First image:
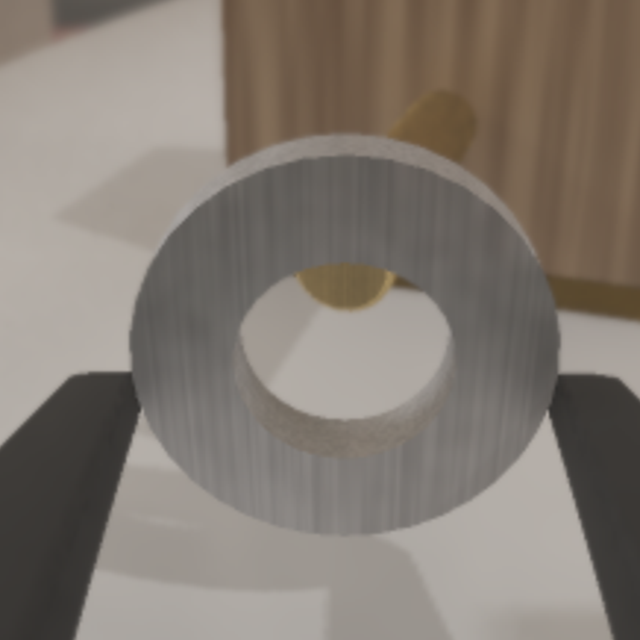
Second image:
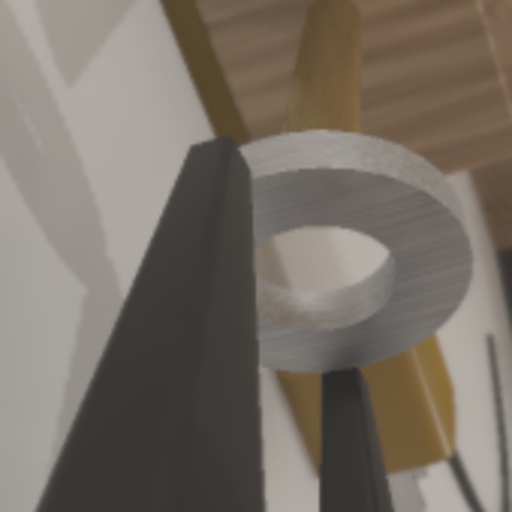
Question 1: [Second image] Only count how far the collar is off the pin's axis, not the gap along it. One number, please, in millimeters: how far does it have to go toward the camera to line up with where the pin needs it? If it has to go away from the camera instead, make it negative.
+3.6 mm
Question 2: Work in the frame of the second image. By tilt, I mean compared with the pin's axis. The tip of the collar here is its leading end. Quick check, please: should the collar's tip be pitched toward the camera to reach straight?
No
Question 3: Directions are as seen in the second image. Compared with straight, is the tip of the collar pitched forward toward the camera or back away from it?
The tip is pitched forward toward the camera.
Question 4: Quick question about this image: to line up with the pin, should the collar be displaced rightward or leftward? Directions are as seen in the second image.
It should be displaced leftward.
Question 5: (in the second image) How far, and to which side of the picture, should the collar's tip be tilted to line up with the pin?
6° to the right
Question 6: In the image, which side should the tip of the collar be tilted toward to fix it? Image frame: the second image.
Right
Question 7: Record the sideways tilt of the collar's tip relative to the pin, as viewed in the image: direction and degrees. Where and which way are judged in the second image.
Left, 6°
